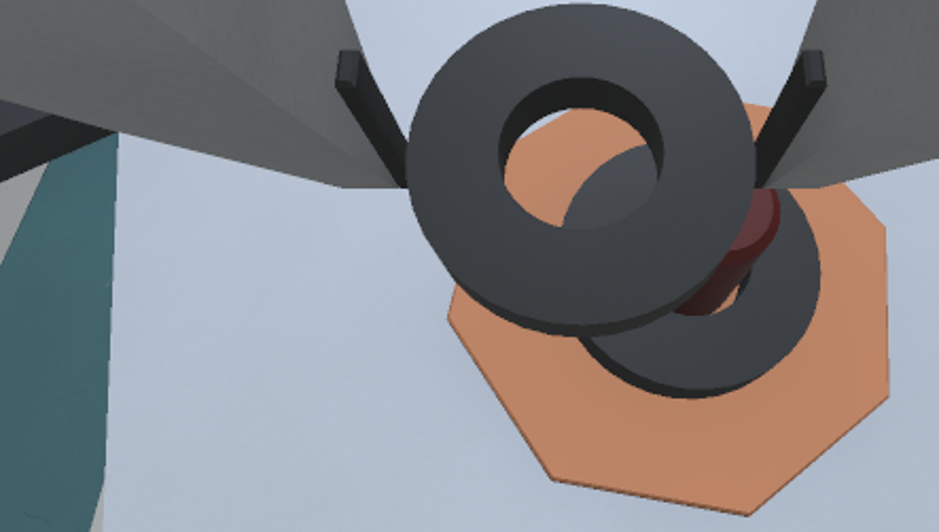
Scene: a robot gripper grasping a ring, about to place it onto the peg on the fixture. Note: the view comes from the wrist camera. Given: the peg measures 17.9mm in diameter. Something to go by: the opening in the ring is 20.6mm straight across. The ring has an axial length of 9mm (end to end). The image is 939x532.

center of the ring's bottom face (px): (580, 176)
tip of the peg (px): (719, 199)
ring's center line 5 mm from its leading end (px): (580, 162)
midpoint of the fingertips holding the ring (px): (580, 174)
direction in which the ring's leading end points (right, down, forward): [0.00, 0.37, 0.93]
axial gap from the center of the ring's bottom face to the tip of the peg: 2 mm
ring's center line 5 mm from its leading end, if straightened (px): (583, 159)
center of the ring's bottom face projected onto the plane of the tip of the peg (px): (580, 184)
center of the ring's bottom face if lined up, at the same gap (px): (723, 193)

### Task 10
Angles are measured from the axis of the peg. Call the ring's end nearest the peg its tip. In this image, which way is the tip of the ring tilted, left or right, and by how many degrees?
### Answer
Right, 2 degrees

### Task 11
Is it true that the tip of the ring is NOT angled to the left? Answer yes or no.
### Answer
yes

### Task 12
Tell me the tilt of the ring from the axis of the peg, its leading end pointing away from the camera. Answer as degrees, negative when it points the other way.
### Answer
5

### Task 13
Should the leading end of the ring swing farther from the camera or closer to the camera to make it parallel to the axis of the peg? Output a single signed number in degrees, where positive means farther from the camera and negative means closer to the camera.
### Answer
-5

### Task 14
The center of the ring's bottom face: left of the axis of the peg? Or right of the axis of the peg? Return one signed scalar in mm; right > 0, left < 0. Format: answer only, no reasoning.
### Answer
-19

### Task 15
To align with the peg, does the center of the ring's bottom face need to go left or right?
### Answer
right
